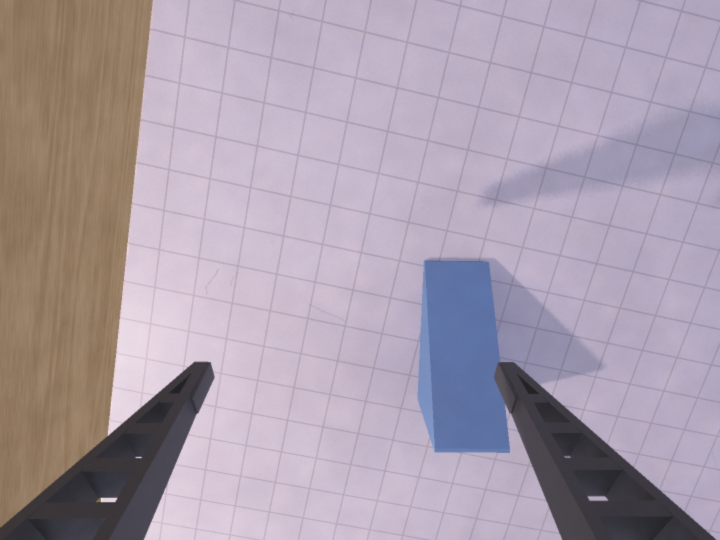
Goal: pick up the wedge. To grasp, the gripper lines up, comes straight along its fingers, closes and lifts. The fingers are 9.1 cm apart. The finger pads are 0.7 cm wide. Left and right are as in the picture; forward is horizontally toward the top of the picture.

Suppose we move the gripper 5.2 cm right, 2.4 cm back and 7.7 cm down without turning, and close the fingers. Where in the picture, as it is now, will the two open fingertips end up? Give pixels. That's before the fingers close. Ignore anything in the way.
(367, 345) and (532, 346)

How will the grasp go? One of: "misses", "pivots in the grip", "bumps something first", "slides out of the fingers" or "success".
success

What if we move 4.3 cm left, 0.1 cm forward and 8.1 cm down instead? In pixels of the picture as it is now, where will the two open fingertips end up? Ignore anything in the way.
(192, 301) and (359, 302)

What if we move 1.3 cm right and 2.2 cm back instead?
(256, 432) and (528, 432)

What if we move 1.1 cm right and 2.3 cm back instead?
(252, 435) and (524, 434)

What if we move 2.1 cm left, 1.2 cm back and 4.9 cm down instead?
(212, 346) and (408, 347)
